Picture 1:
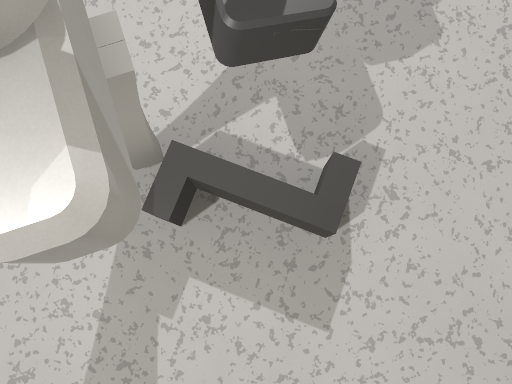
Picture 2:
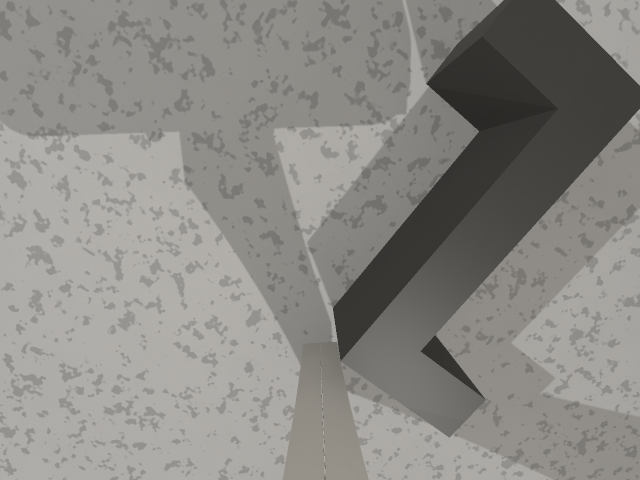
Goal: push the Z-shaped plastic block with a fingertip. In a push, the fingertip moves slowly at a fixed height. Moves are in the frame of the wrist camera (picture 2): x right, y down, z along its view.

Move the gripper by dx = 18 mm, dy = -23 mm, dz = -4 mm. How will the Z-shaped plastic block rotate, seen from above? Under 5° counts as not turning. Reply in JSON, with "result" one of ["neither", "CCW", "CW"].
{"result": "neither"}

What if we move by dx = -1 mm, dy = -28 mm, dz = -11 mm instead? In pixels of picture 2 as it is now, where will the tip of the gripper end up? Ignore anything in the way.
(317, 289)

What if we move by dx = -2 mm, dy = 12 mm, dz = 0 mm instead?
(314, 395)

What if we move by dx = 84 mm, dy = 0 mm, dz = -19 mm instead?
(591, 385)

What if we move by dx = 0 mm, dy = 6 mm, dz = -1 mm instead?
(320, 378)

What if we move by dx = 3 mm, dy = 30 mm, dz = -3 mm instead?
(328, 449)

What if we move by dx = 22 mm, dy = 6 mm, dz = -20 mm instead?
(394, 407)
